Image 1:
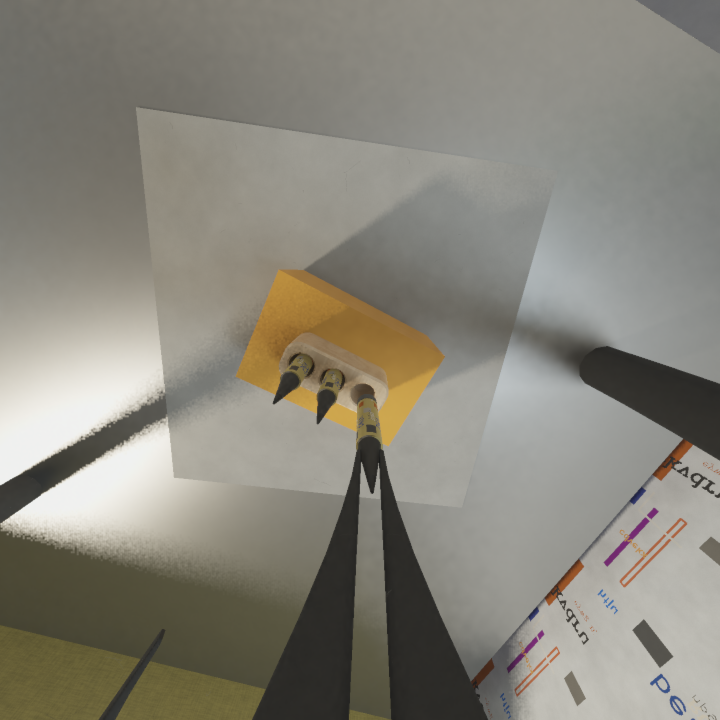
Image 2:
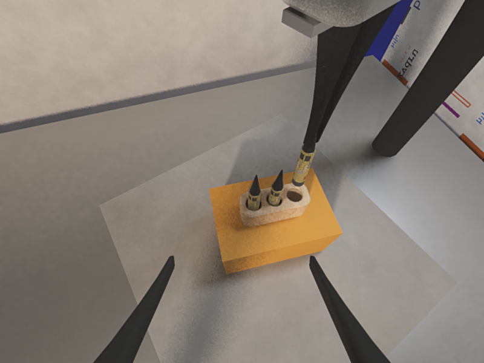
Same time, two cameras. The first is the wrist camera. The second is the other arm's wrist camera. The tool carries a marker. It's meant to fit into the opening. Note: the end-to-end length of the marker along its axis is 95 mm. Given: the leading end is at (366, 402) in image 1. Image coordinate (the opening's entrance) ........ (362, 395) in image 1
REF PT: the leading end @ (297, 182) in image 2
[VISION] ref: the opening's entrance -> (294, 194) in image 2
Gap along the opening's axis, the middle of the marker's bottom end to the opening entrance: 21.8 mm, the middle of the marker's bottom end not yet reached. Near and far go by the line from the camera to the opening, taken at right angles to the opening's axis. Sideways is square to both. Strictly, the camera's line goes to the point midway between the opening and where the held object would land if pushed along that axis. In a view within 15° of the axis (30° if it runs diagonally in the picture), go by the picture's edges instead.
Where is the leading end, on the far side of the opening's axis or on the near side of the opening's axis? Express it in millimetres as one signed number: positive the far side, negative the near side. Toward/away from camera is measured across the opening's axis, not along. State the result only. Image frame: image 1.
-4.4
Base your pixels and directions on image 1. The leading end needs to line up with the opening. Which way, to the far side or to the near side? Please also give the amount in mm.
4.4 mm to the far side
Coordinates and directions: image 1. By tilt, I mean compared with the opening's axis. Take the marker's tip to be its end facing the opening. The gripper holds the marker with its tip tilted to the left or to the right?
The tip is tilted to the left.
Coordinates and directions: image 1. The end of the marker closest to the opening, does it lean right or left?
It leans left.
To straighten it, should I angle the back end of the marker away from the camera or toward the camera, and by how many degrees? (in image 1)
Away from the camera, 3 degrees
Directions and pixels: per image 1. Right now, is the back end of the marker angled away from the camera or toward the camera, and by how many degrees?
Toward the camera, 3 degrees
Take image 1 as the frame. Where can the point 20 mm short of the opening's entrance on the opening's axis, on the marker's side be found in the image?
(362, 406)
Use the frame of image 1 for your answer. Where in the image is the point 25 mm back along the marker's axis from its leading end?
(367, 417)
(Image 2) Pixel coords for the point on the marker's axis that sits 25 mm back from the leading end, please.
(301, 169)
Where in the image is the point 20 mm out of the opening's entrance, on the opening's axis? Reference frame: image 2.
(297, 186)
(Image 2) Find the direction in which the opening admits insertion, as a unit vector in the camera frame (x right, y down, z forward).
[0.00, 0.51, 0.86]
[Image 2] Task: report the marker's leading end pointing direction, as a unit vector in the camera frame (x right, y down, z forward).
[0.01, 0.56, 0.83]
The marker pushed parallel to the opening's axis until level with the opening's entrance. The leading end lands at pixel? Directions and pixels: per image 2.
(294, 190)
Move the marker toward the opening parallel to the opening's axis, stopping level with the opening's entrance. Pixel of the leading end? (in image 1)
(367, 390)
